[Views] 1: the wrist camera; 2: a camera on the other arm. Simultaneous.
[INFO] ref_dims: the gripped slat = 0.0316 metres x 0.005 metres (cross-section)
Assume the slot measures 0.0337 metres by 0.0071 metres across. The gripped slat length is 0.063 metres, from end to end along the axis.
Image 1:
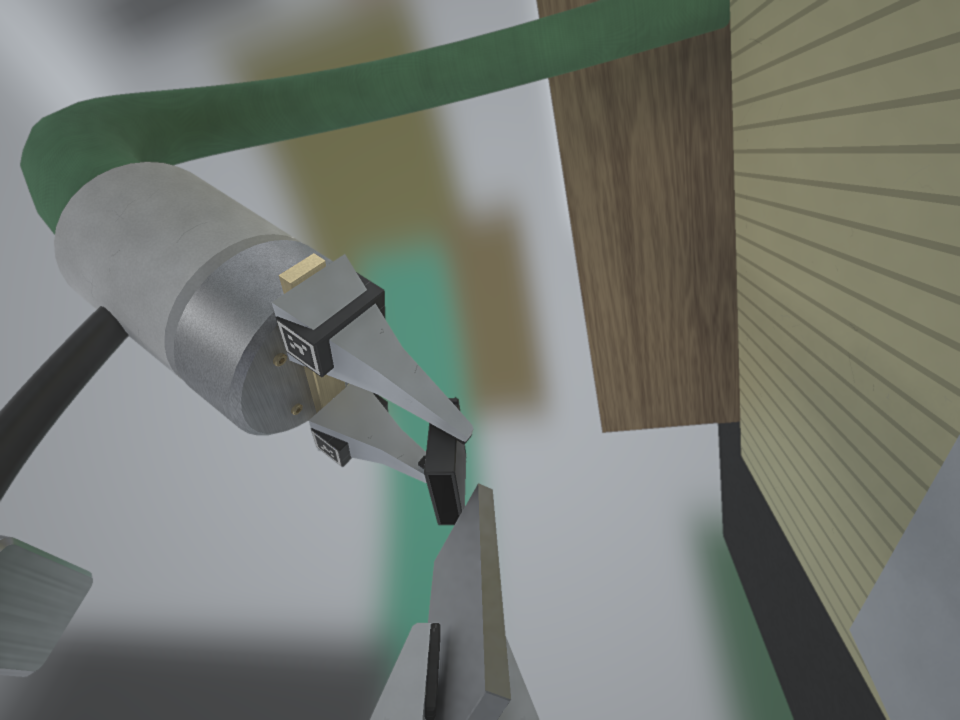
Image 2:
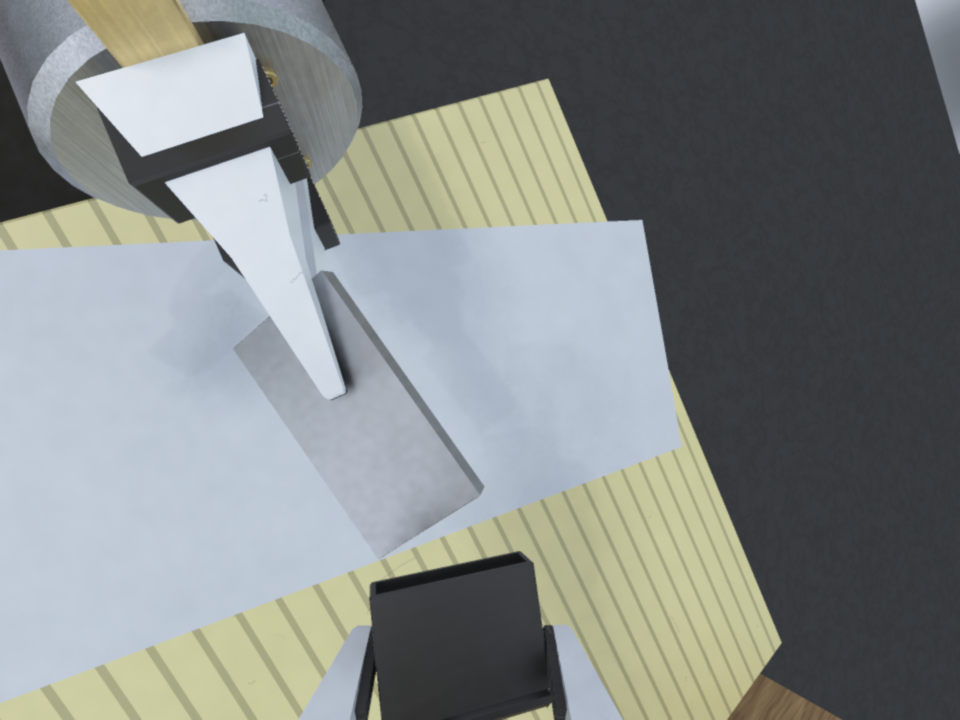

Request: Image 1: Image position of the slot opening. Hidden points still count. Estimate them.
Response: (445, 501)
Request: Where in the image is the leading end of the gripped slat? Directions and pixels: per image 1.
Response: (462, 525)
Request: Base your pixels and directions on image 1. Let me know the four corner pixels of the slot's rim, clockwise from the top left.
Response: (428, 475), (451, 474), (460, 524), (440, 524)
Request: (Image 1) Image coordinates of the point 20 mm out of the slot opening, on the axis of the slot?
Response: (441, 563)
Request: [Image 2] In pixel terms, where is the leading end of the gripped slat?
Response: (431, 524)
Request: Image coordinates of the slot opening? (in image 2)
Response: (451, 572)
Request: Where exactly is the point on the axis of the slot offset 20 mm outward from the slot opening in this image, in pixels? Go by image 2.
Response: (440, 482)
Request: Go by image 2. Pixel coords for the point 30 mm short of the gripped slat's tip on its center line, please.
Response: (359, 421)
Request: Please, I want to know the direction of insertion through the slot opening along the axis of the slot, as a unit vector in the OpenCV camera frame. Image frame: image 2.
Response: [0.13, 0.99, -0.11]
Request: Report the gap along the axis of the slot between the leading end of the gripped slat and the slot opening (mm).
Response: 9.7 mm
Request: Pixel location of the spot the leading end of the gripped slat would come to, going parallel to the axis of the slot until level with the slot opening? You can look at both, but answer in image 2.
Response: (435, 565)
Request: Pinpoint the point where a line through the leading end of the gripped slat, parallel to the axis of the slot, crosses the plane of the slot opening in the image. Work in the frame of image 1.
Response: (463, 497)
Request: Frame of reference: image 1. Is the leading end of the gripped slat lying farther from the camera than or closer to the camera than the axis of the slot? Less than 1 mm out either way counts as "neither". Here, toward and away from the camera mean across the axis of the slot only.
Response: Closer
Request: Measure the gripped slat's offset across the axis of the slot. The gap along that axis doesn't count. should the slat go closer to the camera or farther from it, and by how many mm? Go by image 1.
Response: farther from the camera, 3.5 mm
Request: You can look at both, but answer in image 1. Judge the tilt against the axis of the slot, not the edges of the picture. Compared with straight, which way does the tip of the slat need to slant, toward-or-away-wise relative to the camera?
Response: Toward the camera
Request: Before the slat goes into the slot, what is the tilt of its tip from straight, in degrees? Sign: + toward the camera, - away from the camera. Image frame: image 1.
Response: -28°
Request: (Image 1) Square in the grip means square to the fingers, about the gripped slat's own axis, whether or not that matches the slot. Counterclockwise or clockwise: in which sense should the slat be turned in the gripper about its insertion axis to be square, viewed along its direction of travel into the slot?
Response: Counterclockwise
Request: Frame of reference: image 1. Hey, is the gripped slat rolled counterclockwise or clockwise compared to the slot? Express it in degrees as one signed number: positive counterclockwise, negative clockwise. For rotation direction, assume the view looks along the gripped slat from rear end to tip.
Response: -30
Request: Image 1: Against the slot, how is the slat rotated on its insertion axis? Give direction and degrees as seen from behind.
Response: Clockwise 30°
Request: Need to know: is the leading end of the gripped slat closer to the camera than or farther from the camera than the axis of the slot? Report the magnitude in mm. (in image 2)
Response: Farther, 6.0 mm
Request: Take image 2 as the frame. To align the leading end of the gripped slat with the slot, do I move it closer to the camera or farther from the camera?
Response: Closer
